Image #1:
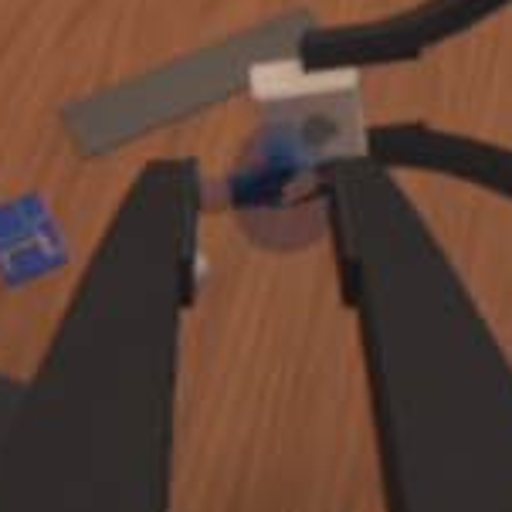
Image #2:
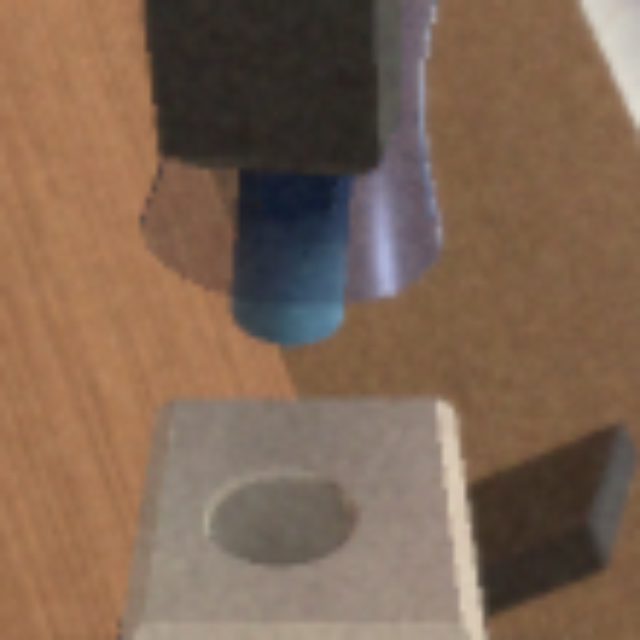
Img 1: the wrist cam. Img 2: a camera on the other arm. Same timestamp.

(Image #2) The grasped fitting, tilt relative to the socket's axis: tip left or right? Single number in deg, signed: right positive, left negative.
-3

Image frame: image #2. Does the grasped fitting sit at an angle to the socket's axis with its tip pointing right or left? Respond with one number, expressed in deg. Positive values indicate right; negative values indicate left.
-3

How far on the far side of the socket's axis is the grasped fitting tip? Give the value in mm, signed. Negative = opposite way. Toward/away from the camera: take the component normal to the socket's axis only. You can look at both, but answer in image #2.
9.3

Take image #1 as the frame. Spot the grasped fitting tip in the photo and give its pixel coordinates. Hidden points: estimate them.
[278, 152]

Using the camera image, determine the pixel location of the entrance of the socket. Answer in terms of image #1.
[318, 131]

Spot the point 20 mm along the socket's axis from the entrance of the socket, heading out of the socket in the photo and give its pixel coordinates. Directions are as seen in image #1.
[326, 177]

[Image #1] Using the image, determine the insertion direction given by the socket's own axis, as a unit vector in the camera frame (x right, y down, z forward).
[0.00, -0.51, 0.86]

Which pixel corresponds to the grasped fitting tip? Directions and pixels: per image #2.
[285, 315]

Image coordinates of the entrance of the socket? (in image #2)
[281, 515]

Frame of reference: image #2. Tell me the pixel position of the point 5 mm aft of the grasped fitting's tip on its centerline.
[291, 236]

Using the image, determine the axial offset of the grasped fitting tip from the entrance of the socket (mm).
6.6

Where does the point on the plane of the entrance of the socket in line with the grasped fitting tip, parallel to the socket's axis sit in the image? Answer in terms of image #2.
[284, 420]

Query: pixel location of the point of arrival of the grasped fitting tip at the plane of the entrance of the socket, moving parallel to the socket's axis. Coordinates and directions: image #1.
[276, 137]

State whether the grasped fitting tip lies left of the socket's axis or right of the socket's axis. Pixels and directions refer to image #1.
Left

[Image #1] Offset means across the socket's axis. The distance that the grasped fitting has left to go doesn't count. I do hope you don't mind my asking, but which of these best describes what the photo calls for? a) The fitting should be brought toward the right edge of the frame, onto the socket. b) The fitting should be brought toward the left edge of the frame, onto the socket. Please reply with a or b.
a
